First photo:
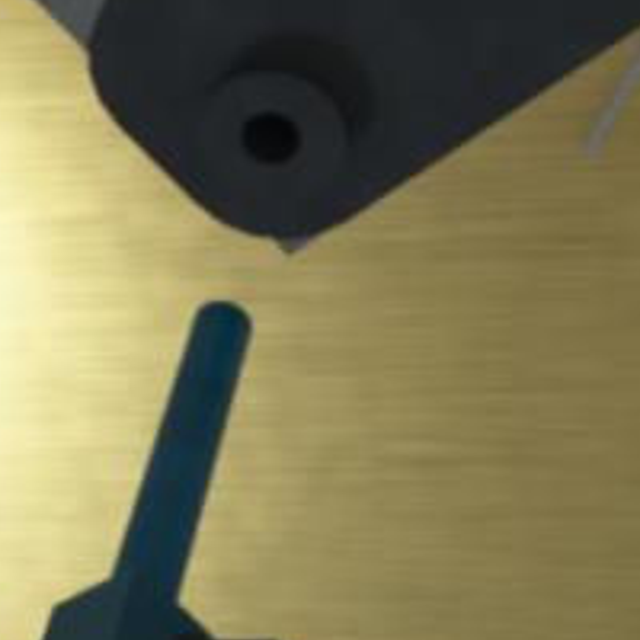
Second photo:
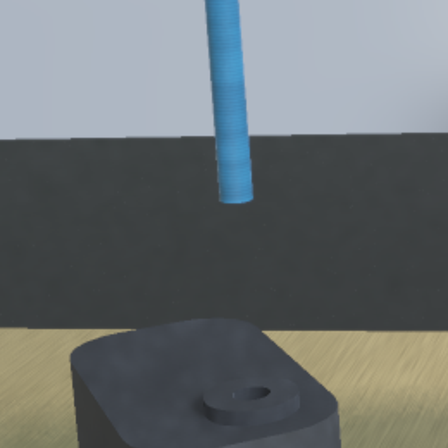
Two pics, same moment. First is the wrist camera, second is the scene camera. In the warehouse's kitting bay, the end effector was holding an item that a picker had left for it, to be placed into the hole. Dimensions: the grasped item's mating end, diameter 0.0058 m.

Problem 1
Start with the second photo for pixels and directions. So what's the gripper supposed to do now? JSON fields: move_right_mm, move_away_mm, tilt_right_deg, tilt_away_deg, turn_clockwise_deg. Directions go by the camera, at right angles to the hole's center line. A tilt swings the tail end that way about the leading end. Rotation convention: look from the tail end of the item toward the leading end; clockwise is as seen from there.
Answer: {"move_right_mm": -0.1, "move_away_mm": -0.1, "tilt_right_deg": 0, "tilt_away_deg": 2, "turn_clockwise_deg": 0}
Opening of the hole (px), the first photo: (270, 138)
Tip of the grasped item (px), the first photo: (223, 324)
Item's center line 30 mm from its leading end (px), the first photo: (157, 542)
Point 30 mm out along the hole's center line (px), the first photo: (230, 290)
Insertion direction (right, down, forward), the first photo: [0.22, -0.54, 0.81]
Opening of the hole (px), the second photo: (251, 393)
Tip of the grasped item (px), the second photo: (236, 199)
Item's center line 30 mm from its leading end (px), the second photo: (223, 29)
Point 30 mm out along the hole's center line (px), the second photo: (238, 230)
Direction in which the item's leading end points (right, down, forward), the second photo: [0.04, 0.98, 0.20]
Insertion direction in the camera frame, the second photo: [0.05, 0.98, 0.18]
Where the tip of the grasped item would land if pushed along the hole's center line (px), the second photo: (251, 393)
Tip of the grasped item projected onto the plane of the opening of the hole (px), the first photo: (271, 139)
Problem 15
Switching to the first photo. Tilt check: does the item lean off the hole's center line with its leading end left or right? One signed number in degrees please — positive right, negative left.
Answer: 1
